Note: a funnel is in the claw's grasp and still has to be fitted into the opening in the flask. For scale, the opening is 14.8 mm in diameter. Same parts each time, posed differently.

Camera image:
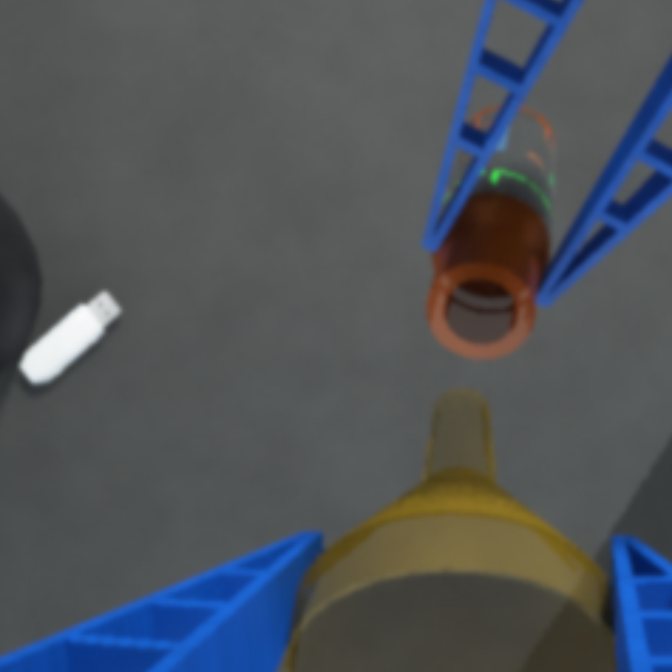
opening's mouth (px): (480, 312)

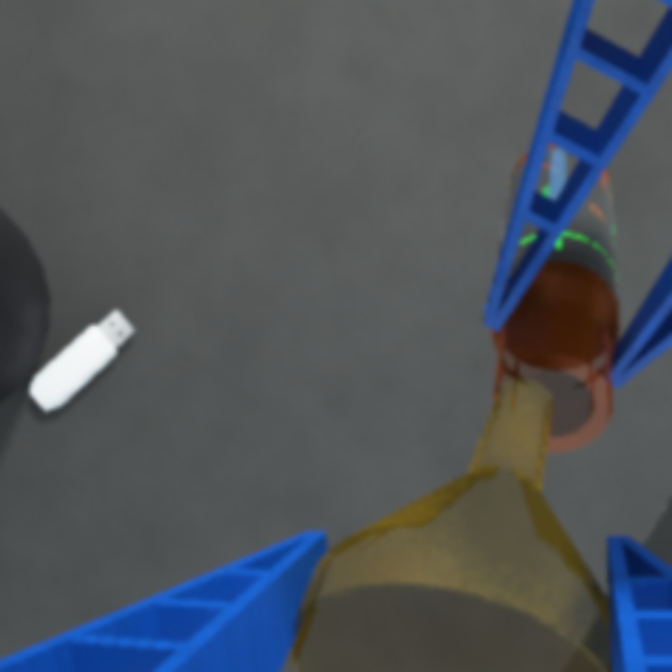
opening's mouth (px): (552, 404)

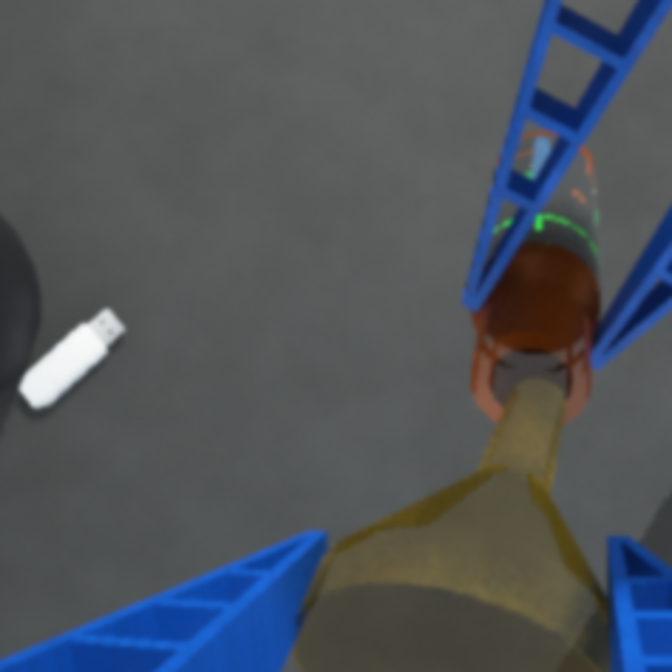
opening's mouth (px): (530, 383)

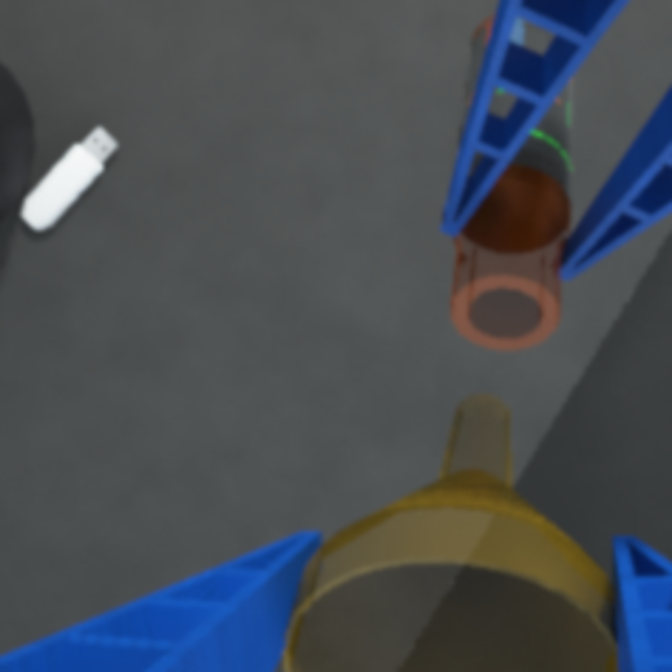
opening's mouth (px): (505, 314)

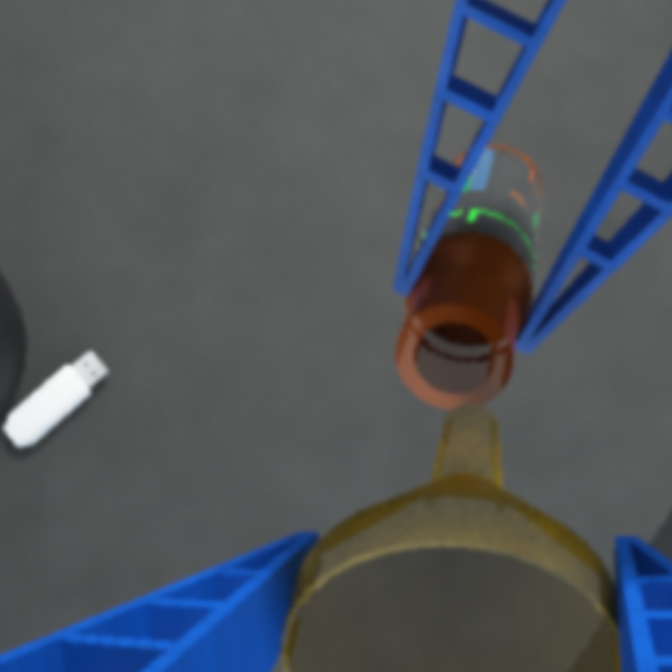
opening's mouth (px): (454, 358)

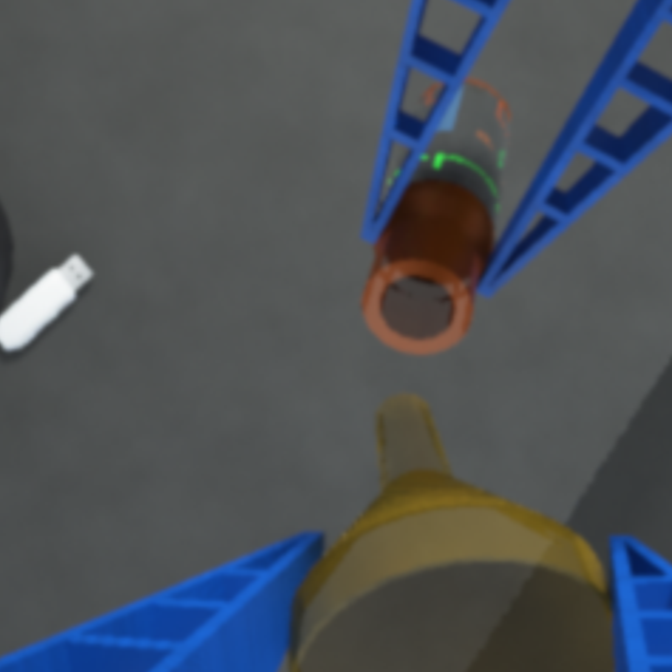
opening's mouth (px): (416, 308)
